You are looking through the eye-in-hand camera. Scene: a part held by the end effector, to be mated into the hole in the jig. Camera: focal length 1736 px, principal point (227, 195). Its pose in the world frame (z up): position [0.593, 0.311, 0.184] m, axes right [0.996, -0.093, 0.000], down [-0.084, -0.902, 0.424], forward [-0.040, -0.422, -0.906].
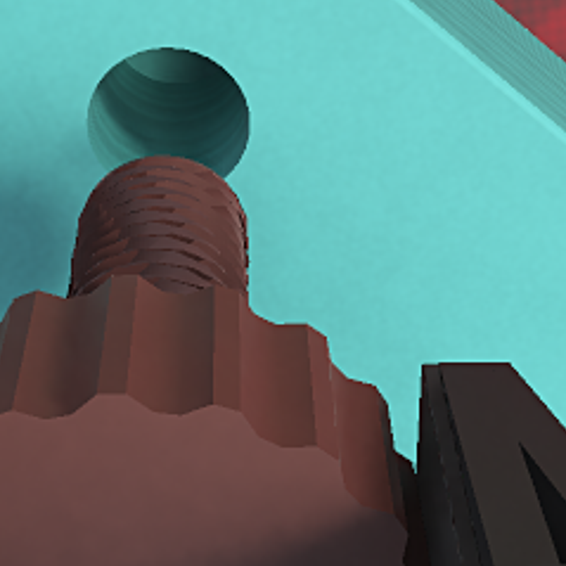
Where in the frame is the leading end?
(163, 228)
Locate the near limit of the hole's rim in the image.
(174, 47)
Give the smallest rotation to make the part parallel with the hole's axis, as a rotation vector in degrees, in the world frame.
[0, 0, 0]
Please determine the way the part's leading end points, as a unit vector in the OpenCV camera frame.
[0.00, -0.42, 0.91]
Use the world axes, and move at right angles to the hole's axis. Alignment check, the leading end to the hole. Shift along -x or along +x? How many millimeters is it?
0 mm
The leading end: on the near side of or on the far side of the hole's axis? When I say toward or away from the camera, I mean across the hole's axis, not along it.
Far side
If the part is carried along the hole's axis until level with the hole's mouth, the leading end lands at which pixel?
(168, 163)
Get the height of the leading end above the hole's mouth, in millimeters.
11 mm
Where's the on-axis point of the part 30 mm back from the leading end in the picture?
(145, 472)
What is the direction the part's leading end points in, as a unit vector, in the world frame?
[0.00, 0.00, -1.00]
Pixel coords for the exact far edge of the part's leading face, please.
(158, 300)
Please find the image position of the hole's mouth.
(168, 124)
